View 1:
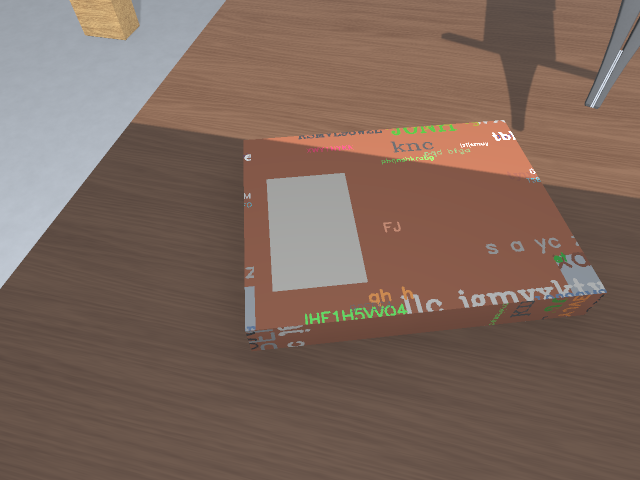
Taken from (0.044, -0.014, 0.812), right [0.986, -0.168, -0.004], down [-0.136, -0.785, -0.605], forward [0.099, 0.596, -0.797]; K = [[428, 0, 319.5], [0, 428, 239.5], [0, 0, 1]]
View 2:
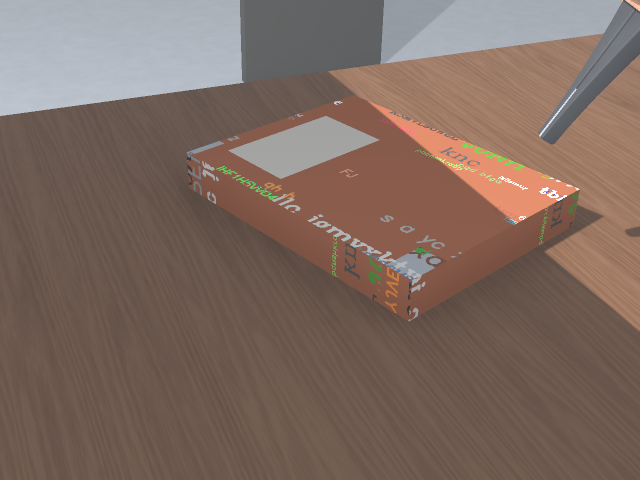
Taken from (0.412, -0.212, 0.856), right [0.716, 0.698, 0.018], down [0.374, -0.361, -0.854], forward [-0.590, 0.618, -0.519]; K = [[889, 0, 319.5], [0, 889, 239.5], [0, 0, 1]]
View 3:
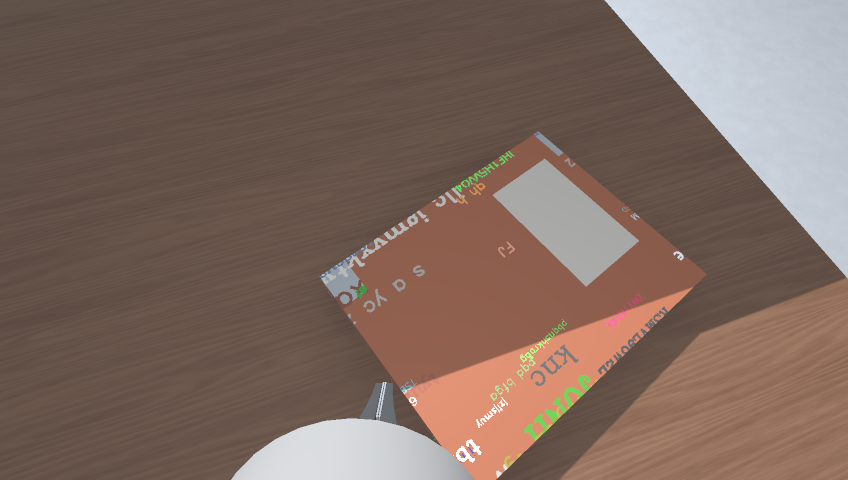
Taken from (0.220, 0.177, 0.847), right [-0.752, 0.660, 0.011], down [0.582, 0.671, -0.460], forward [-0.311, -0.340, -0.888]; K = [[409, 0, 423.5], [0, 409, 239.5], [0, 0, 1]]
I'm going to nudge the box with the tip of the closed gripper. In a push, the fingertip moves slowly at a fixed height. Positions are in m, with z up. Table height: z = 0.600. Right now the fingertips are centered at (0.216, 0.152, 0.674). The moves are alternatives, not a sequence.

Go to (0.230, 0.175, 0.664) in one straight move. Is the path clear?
Yes

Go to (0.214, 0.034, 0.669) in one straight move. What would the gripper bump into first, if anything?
Nothing

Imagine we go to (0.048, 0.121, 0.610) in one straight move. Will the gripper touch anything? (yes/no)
yes
